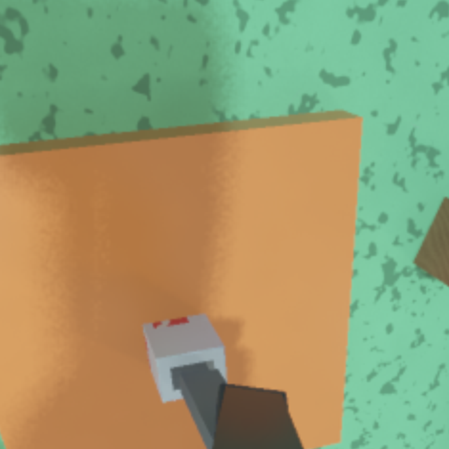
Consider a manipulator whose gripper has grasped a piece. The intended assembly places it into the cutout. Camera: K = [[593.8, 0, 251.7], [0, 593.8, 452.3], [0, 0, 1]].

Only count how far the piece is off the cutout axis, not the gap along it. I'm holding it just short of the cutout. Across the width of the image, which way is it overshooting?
To the right.
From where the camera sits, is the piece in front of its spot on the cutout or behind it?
behind
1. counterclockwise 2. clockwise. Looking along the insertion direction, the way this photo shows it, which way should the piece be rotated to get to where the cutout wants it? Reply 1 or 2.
1
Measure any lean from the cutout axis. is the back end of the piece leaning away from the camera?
no
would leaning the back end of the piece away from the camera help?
yes
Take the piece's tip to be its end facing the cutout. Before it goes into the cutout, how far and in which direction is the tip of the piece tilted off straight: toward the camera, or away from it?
6° away from the camera
